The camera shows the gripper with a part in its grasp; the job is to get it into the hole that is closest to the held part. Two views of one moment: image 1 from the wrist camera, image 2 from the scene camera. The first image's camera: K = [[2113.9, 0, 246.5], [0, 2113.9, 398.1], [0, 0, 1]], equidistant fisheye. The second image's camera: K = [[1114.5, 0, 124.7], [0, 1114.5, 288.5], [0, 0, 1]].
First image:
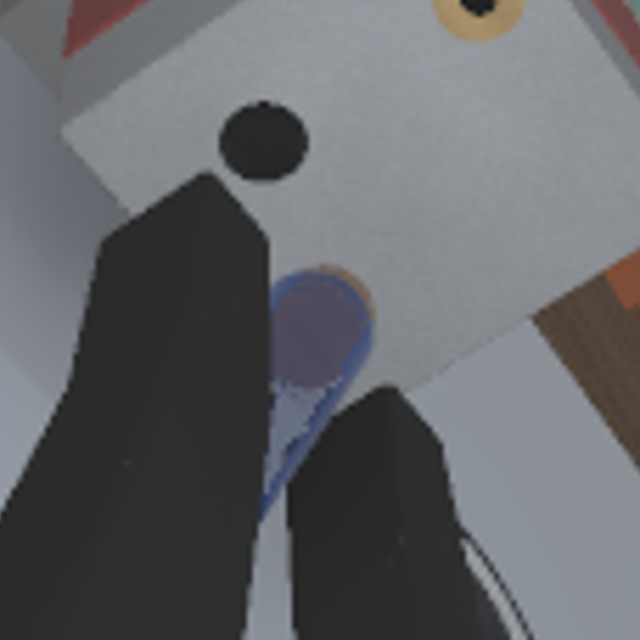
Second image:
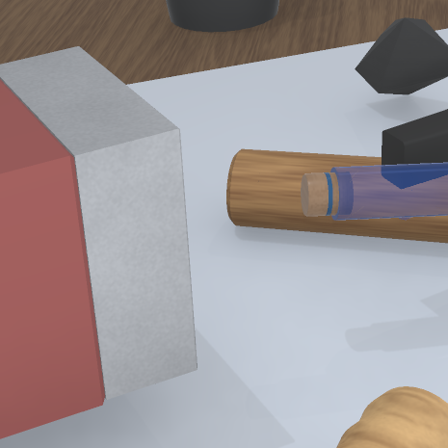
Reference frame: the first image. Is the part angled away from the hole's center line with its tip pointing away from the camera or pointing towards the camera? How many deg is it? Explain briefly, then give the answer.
Tip at (328, 310)
20 mm back along its center line: (275, 379)
If it were straight, that would be at (337, 432)
The difference has a component of 48.4 px towards the camera
At about 10.04 px/mm, that's 48.4 / 10.04 = 4.8 mm
Its back end leans asin(4.8 / 20) = 14° that way, so its tip points away from the camera
So: 14° away
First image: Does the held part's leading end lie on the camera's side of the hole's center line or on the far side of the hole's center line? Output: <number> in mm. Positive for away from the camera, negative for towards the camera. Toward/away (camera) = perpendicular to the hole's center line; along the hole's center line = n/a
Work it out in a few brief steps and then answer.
The first image: tip at (328, 310), hole at (263, 142)
The second image: tip at (304, 195), hole at (162, 264)
Let g be the gap along the axis, d the offset away from the first image's camera, and s the offset to the right in the first image
s ≈ 5.4 mm
In the first image it looks 15.6 mm out along the axis: 0.44 g + 0.9 d - 0.02 s = 15.6
In the second image it looks 32.5 mm out along the axis: 0.95 g - 0.32 d = 32.5
Solving: g = 34.4 mm, d = 0.6 mm
So: 0.6
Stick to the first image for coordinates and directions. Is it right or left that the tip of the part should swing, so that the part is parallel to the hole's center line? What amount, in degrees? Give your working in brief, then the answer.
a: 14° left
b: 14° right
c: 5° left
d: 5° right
Tip at (328, 310)
20 mm back along its center line: (275, 379)
If it were straight, that would be at (337, 432)
The difference has a component of 59.0 px left
At about 12.0 px/mm, that's 59.0 / 12.0 = 4.9 mm
Its back end leans asin(4.9 / 20) = 14° that way, so its tip points right
So: a
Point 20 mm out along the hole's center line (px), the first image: (266, 232)
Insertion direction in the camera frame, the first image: [-0.01, -0.54, 0.84]
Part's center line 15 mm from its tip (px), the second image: (375, 192)
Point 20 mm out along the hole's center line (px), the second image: (251, 237)
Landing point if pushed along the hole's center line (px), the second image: (153, 238)
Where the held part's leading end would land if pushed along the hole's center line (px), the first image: (315, 145)
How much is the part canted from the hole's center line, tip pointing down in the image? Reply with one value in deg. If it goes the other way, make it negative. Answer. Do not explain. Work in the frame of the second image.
-14
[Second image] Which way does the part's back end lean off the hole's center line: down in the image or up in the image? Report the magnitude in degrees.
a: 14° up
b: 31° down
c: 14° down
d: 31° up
c
